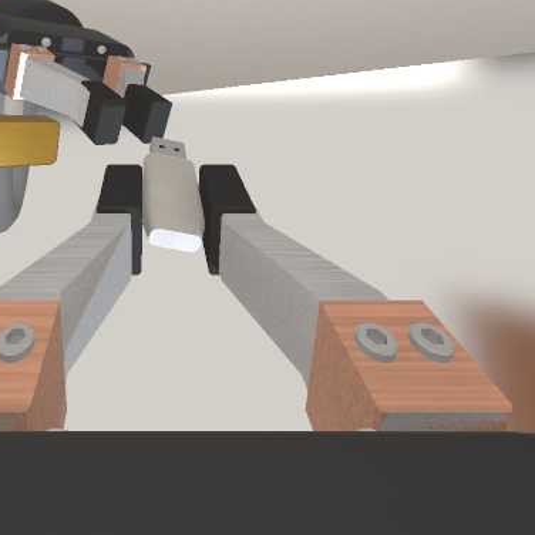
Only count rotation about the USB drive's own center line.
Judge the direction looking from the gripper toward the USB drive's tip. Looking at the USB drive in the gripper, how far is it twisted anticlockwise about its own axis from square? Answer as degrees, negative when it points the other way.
-14

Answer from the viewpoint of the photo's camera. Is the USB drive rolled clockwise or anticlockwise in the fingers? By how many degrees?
14 degrees clockwise

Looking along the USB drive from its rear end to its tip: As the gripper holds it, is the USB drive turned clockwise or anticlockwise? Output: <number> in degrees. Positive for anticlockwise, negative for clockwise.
-14

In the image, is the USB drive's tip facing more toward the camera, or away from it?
Away

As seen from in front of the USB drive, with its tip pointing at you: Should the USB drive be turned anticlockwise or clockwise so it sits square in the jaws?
Clockwise
